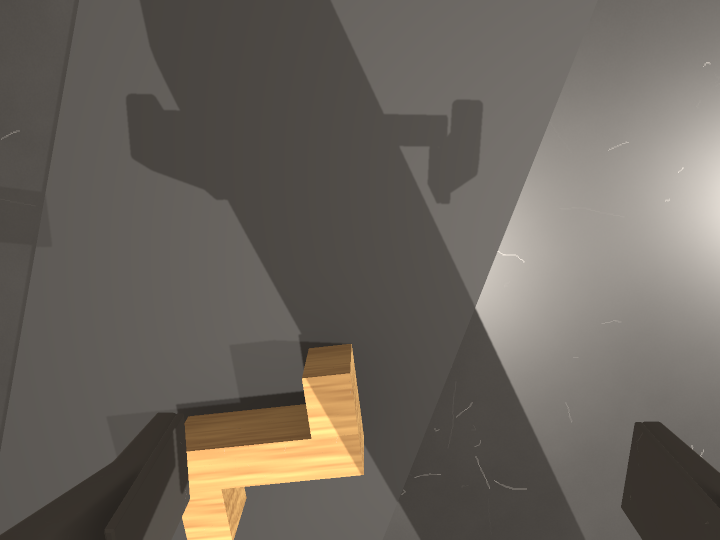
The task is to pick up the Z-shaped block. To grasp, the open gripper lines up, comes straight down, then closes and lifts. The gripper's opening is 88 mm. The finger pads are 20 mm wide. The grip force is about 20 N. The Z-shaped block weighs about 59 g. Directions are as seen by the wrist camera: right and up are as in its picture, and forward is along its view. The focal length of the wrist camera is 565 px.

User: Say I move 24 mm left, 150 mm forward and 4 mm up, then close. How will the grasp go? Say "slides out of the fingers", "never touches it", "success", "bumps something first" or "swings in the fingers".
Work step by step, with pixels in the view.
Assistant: Open fingertips: [235, 341] and [424, 344]
Their height above the table: 10 mm
Way in: clear.
The fingers overlap it by 23 mm from their tips.
Width at the pads: 20 mm
Once gripped, the pads press on it head-on.
Weight: about 59 g
Center of mass: [271, 444], 52 mm horizontally from the middle of where it's gripped
The pads can hold that.
Answer: success

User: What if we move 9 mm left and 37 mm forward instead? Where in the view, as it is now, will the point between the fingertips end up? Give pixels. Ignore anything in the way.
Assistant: [361, 413]

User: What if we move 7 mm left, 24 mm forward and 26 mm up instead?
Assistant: [368, 322]
